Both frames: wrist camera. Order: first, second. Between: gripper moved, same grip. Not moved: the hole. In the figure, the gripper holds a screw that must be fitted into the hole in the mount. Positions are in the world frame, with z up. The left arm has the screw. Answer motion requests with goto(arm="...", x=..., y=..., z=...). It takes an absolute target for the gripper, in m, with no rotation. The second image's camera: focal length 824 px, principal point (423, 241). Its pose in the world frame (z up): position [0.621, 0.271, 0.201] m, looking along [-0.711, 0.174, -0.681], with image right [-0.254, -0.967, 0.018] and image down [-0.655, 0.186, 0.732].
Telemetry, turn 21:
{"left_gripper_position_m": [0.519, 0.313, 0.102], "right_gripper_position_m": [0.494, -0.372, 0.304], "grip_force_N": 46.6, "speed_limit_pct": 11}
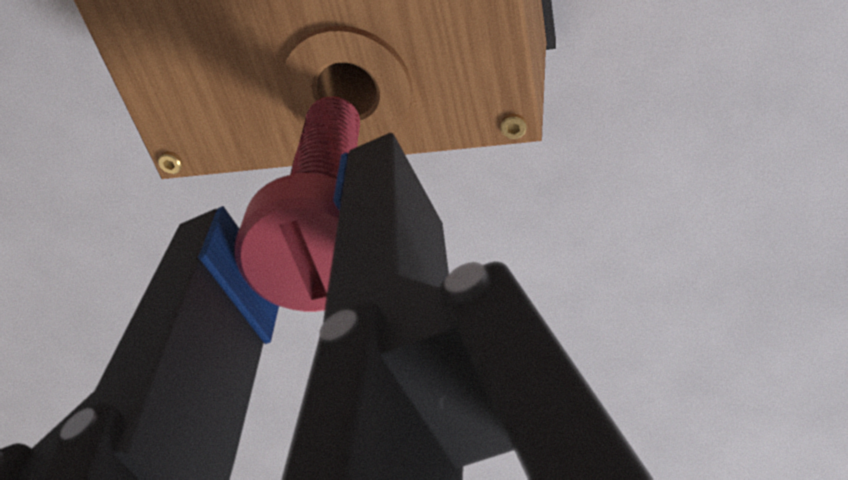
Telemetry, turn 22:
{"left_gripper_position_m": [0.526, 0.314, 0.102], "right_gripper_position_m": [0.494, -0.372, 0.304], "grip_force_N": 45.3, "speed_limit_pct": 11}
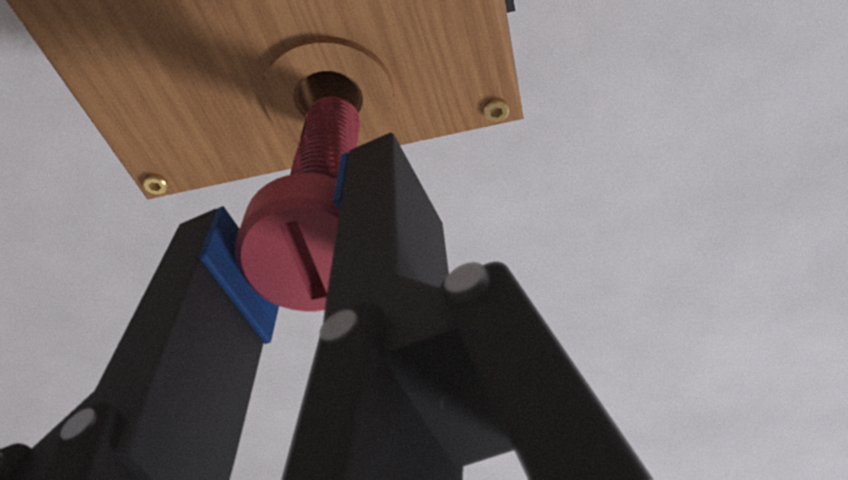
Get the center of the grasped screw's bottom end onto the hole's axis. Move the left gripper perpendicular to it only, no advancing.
goto(arm="left", x=0.529, y=0.314, z=0.102)
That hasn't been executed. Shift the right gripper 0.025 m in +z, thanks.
goto(arm="right", x=0.494, y=-0.372, z=0.329)
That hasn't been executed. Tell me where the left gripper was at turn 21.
[0.519, 0.313, 0.102]
